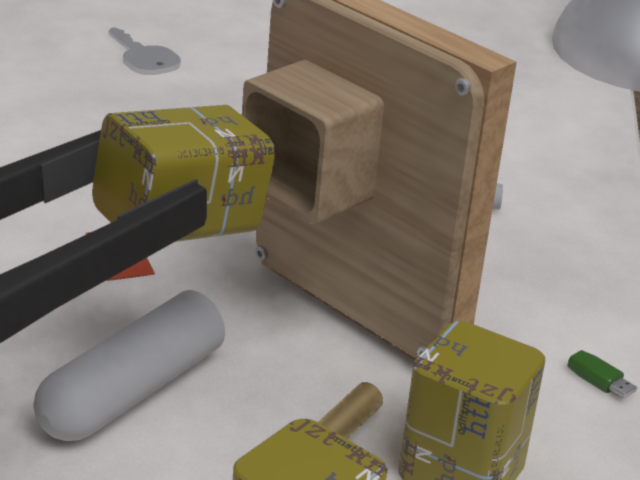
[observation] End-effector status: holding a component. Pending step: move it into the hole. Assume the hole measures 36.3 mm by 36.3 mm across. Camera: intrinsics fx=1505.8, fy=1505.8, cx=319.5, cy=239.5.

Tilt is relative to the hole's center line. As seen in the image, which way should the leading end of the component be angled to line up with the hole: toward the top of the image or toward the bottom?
top

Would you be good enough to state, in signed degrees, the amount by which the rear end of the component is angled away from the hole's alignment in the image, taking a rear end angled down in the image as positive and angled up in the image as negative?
-13°

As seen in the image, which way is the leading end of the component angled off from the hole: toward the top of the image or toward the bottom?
bottom

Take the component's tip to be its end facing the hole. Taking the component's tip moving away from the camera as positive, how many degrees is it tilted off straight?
-3°

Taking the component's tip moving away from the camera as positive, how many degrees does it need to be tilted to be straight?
3°

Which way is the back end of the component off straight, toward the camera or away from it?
Away from the camera, by 3°.
